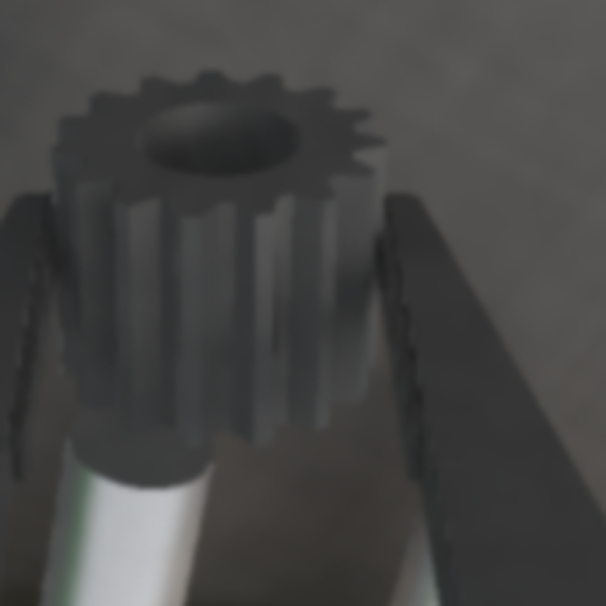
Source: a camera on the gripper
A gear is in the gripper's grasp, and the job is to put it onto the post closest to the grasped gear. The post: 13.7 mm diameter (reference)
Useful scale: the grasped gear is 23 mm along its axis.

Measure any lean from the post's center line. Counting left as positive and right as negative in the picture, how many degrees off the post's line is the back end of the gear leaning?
10°
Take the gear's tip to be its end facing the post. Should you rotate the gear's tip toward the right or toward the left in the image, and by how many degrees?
Toward the left, 10°
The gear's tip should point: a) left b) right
a
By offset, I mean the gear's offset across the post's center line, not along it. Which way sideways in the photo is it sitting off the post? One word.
right
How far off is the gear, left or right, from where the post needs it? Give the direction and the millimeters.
5.5 mm right
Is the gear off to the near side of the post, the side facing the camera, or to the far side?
far
